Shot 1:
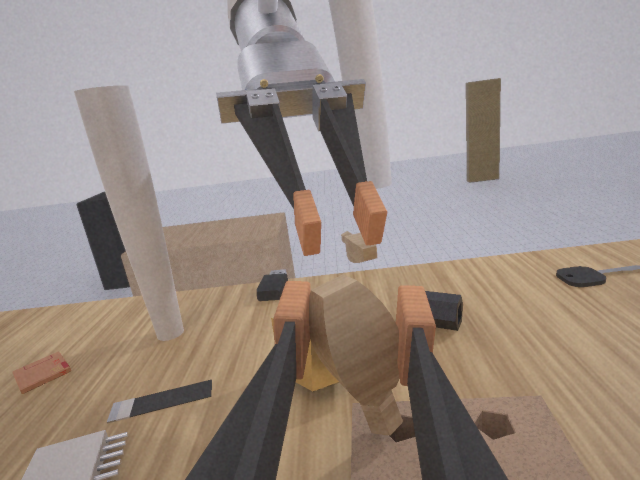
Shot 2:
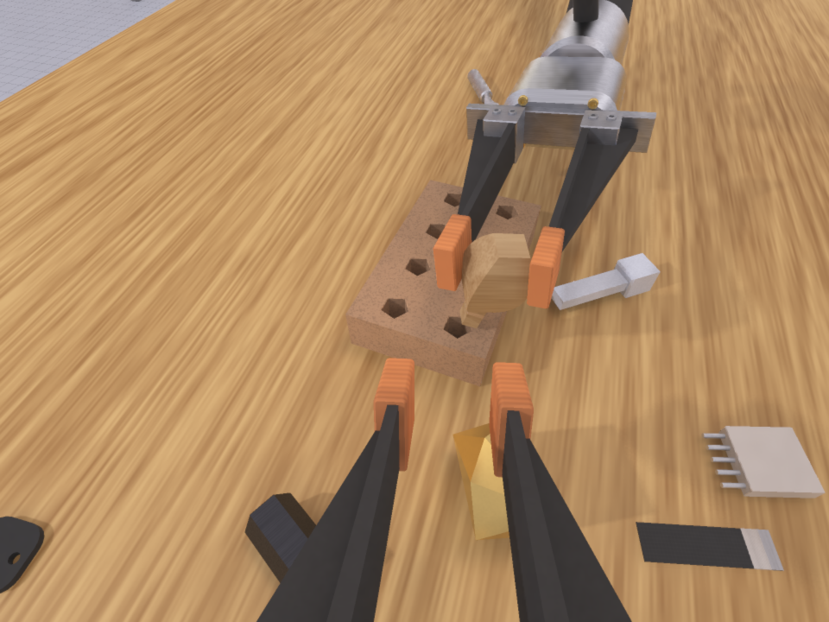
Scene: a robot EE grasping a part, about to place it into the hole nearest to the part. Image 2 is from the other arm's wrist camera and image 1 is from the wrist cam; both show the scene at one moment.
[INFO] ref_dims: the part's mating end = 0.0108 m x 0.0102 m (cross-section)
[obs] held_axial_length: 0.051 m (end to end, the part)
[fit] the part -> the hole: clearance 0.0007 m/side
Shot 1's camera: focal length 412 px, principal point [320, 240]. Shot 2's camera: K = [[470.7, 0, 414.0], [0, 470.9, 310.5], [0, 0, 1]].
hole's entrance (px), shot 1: [400, 426]
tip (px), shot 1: [386, 424]
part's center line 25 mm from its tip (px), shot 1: [361, 359]
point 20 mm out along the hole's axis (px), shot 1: [396, 377]
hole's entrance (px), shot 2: [457, 326]
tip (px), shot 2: [470, 318]
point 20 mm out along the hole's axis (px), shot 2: [460, 296]
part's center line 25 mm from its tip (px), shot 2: [488, 286]
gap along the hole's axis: 4 mm
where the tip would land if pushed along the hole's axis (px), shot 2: [469, 323]
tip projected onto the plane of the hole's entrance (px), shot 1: [387, 434]

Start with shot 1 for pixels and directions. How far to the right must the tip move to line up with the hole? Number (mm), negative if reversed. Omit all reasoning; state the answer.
5

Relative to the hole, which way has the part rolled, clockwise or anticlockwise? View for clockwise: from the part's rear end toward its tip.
anticlockwise

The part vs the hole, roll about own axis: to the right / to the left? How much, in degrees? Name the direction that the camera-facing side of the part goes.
28° right

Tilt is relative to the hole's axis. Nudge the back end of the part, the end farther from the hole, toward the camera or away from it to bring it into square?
Toward the camera

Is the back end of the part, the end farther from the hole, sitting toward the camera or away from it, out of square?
Away from it

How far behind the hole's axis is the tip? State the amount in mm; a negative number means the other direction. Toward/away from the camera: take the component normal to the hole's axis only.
-3

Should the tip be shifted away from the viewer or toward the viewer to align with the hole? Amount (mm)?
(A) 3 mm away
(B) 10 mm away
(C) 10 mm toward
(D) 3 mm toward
A

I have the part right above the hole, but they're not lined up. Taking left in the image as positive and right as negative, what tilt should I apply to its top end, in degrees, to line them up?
-13°

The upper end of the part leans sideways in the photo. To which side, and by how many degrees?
Left, 13°

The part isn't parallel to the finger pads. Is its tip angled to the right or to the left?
right
